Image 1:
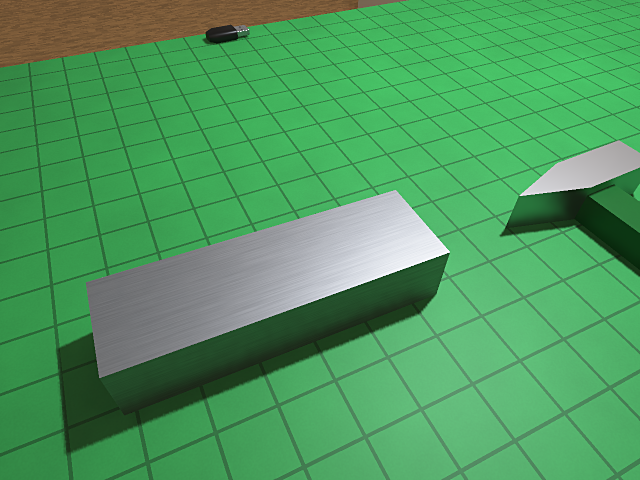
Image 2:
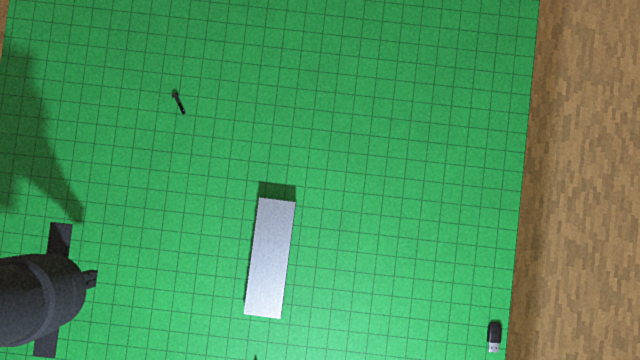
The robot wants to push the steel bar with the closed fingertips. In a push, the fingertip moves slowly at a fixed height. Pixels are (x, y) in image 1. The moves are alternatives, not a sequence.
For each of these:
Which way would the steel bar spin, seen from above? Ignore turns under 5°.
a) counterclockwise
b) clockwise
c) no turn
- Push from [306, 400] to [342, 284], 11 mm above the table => a
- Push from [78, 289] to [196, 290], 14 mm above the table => a
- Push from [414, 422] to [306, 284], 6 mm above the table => a
